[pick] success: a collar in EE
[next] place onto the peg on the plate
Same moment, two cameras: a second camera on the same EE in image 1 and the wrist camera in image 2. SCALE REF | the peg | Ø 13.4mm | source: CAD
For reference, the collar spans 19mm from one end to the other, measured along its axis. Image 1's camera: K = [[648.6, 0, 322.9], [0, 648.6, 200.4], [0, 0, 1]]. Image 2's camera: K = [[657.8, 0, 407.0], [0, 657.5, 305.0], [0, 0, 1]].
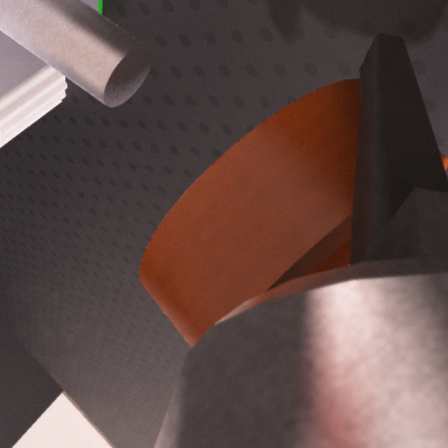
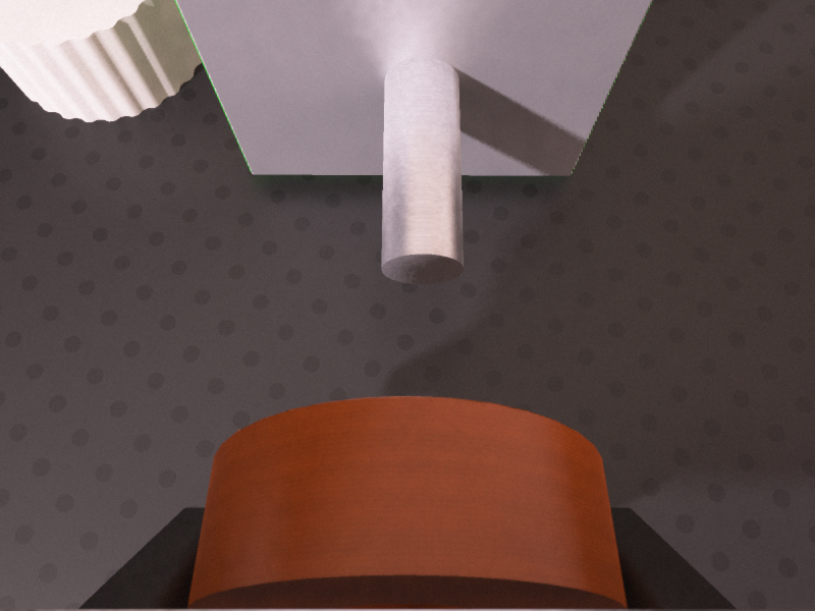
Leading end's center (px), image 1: (266, 190)
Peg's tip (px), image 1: (128, 77)
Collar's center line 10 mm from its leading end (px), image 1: (301, 230)
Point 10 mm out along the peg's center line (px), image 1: (171, 107)
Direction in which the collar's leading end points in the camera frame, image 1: [-0.65, -0.72, 0.23]
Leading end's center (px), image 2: (407, 478)
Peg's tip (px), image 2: (422, 270)
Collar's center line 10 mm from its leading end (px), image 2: (407, 550)
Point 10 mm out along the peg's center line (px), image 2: (422, 329)
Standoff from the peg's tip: 33.0 mm
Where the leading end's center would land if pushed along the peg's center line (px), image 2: (408, 266)
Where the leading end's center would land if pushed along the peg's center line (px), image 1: (123, 89)
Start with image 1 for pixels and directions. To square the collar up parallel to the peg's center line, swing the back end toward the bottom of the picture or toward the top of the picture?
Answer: Up
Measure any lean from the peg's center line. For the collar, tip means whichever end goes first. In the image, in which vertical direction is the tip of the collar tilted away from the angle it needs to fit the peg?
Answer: Up
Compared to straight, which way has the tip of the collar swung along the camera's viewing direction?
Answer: Away from the camera
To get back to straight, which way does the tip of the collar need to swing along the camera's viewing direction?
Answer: Toward the camera
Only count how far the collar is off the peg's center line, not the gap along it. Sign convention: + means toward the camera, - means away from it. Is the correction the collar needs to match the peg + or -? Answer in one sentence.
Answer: The correction is +.
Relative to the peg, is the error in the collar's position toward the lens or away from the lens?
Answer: Away from the lens
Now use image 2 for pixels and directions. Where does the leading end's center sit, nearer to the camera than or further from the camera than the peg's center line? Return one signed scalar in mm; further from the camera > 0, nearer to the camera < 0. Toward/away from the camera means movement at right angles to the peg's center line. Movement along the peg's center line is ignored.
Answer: -1.4
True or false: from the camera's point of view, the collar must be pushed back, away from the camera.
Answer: True
